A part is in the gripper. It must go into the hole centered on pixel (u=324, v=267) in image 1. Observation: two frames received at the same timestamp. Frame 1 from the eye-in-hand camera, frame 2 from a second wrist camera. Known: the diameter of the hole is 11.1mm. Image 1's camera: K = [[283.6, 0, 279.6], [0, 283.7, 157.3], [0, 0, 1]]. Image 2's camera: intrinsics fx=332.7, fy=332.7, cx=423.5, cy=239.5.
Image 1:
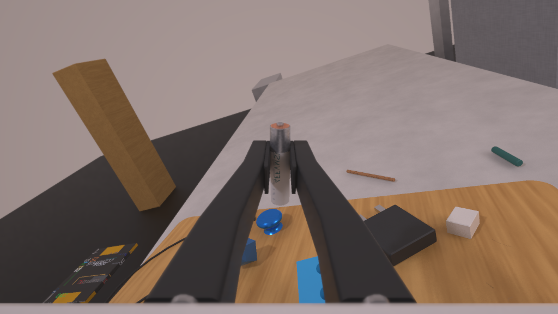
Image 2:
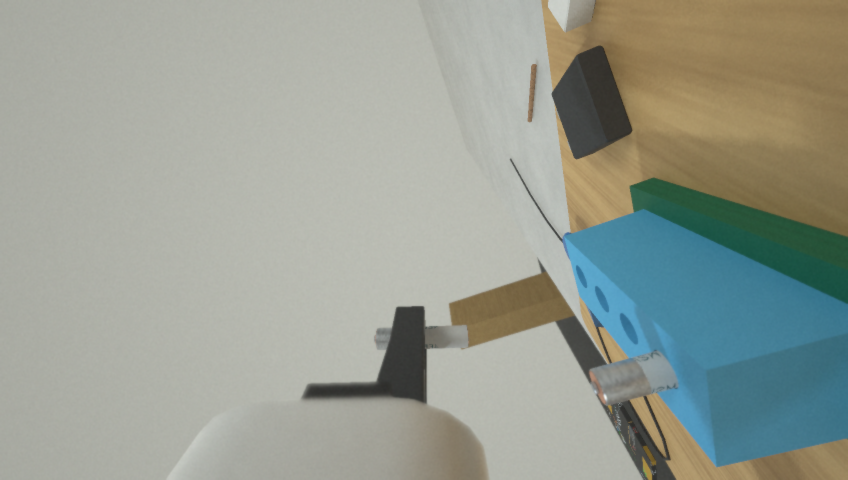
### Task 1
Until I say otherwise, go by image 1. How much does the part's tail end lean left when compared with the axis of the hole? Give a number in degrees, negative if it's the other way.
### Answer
-18
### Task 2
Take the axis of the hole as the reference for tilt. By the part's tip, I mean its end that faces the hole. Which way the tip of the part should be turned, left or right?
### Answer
It should be turned to the right.
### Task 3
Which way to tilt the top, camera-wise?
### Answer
Away from the camera.
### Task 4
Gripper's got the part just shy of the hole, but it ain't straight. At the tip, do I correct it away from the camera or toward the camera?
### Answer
Toward
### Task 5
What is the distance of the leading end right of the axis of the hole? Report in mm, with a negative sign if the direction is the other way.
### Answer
-10.8
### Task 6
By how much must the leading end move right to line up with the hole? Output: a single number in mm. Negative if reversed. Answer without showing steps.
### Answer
10.8
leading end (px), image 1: (280, 200)
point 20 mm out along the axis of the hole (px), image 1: (315, 243)
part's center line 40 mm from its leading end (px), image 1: (280, 133)
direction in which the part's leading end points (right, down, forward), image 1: [0.00, 0.92, 0.40]
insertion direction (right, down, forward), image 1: [0.32, 0.87, 0.37]
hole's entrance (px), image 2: (581, 276)
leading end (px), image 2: (467, 336)
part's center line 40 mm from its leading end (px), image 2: (385, 338)
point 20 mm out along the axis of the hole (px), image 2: (538, 290)
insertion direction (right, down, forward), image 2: [0.93, -0.34, -0.15]
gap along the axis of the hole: 58.6 mm
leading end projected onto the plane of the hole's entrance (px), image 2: (589, 298)
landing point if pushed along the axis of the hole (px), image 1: (309, 275)
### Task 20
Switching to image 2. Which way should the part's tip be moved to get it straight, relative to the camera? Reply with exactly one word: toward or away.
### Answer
toward
